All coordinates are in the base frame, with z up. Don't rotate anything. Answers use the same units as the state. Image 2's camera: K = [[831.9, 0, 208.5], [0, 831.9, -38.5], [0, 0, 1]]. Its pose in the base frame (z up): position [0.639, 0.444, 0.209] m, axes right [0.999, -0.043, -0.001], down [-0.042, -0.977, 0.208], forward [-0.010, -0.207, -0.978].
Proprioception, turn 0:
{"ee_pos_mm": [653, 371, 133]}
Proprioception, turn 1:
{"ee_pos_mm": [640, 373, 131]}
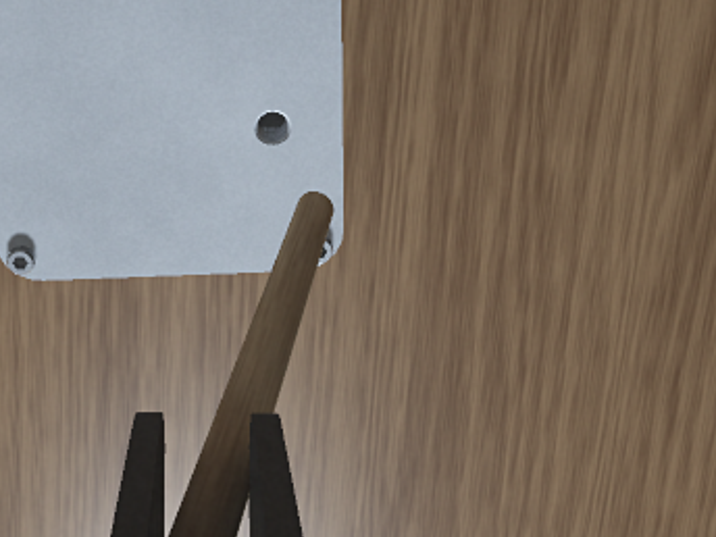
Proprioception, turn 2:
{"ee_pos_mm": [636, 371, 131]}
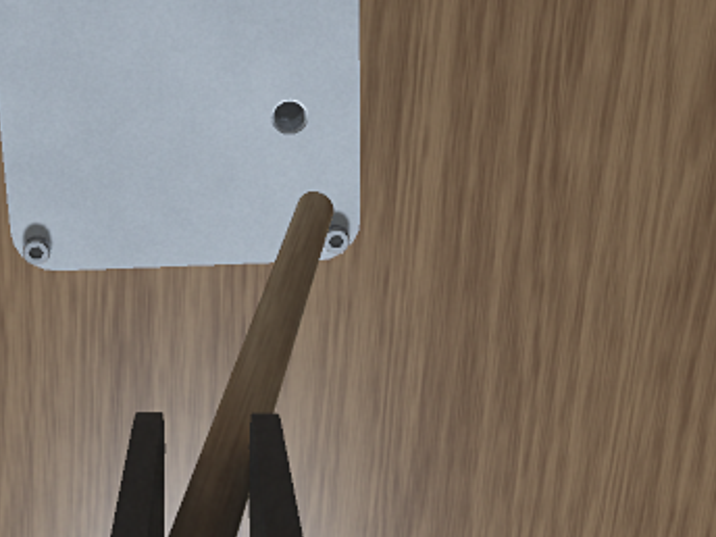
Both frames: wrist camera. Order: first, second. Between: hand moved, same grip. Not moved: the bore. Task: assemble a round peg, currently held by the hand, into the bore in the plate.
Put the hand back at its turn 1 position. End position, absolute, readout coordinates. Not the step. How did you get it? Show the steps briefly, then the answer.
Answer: Now at [636, 371, 131]
Move by [4, 2, 0]
x: 636 + 4 = 640
y: 371 + 2 = 373
z: 131 + 0 = 131
Answer: [640, 373, 131]
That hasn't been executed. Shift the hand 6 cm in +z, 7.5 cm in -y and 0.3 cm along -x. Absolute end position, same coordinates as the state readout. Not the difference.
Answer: [633, 296, 191]
